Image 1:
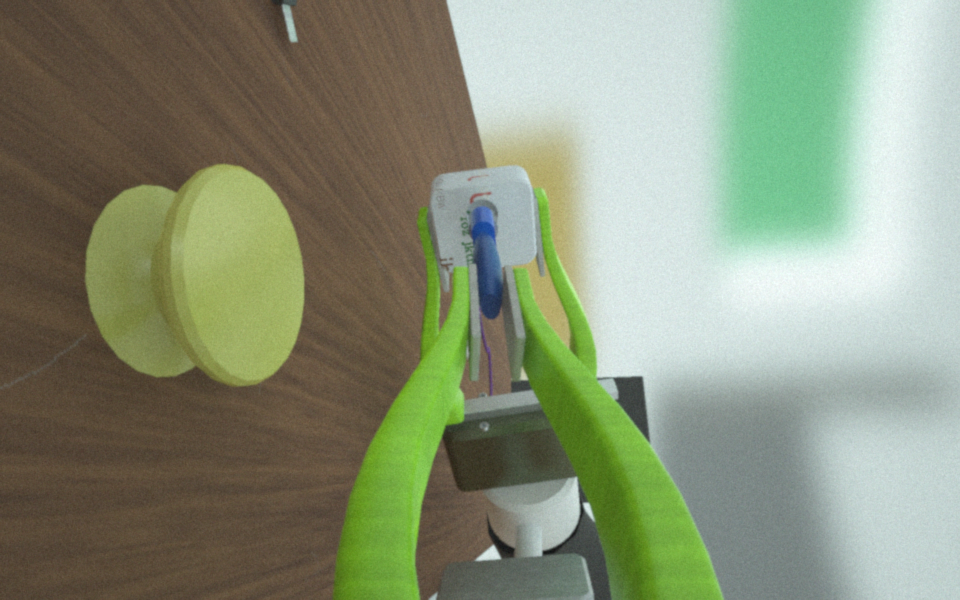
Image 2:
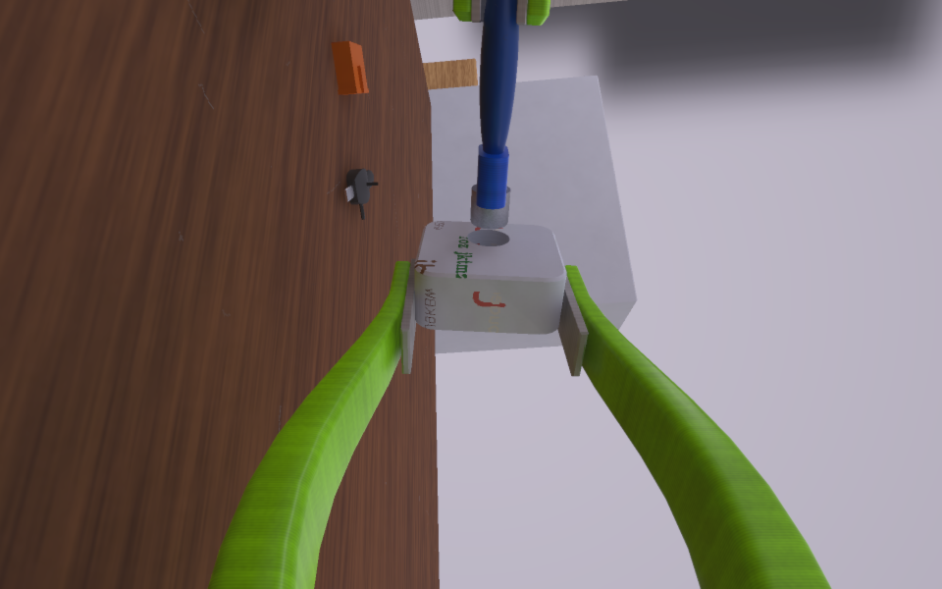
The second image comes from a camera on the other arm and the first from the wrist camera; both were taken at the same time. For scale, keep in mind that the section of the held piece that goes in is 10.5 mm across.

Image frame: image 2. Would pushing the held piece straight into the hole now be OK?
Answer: Yes. It's lined up and straight, so guide it straight in.
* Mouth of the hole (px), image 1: (482, 214)
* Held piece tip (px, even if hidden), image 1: (482, 219)
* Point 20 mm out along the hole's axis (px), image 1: (484, 237)
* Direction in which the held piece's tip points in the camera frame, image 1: [-0.03, -0.52, 0.85]
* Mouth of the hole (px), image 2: (488, 237)
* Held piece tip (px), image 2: (489, 222)
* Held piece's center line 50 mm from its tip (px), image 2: (501, 17)
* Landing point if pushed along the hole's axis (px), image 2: (488, 237)
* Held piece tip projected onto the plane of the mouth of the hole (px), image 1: (481, 214)
